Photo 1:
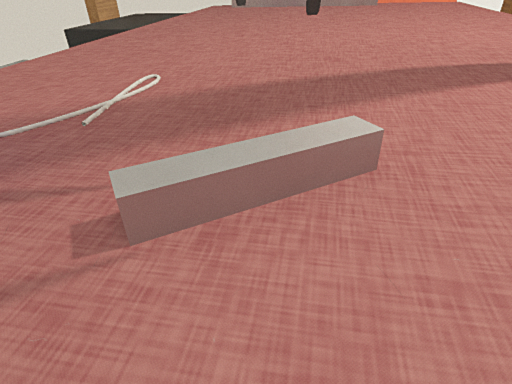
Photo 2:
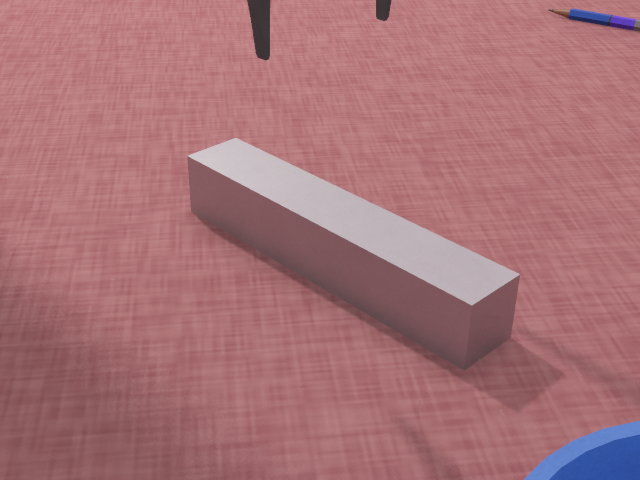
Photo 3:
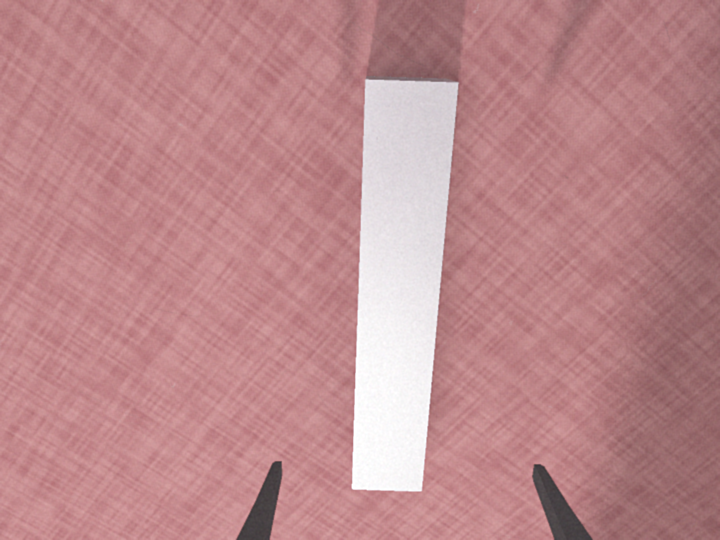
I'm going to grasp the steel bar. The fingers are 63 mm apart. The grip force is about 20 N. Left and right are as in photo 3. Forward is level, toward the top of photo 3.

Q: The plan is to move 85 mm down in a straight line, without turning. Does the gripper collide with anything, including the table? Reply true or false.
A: false
